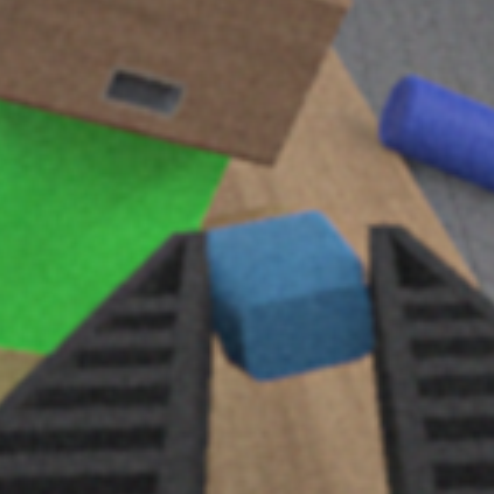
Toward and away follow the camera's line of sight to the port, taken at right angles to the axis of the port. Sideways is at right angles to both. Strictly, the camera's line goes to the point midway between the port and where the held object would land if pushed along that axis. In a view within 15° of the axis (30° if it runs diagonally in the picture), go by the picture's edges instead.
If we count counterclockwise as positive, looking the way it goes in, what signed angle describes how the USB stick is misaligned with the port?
29°
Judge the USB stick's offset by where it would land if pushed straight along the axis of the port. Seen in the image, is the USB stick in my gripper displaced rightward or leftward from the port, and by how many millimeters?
Rightward, 2 mm
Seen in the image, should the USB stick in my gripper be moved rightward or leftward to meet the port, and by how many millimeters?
Leftward, 2 mm
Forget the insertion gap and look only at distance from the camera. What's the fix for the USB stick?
Move it toward the camera.
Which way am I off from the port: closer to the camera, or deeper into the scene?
Deeper into the scene.
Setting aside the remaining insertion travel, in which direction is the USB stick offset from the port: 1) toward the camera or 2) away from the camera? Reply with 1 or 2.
2
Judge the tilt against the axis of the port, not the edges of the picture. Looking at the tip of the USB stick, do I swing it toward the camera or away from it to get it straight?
Toward
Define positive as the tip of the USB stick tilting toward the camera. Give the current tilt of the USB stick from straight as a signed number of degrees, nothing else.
-18
